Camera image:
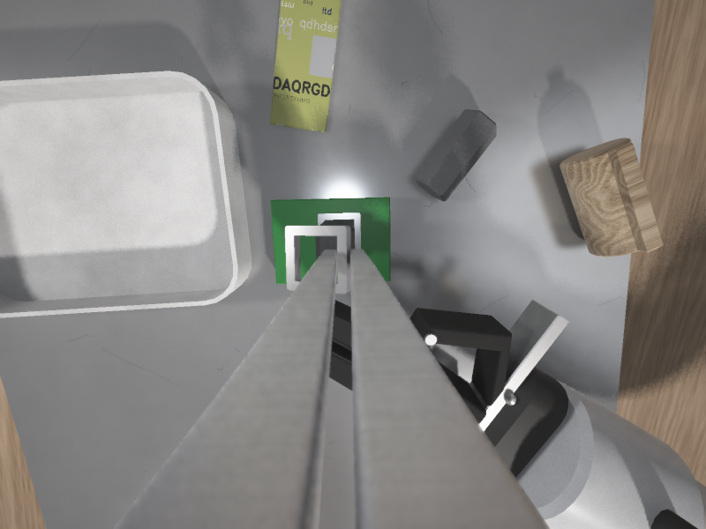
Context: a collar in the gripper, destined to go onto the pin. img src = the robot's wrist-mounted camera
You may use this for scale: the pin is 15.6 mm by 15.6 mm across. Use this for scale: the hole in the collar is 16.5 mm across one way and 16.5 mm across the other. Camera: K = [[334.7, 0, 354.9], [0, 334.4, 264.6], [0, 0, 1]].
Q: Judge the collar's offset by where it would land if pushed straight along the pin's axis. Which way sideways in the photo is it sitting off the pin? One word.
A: left
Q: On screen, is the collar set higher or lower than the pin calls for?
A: lower
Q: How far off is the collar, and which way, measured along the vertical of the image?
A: 1.7 mm toward the bottom
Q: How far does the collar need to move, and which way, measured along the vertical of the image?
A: 1.7 mm toward the top
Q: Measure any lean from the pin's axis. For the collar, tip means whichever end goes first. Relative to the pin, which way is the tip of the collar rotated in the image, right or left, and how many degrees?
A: Right, 20 degrees
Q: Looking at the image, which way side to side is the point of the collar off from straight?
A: Right
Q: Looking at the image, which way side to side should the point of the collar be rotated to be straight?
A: Left
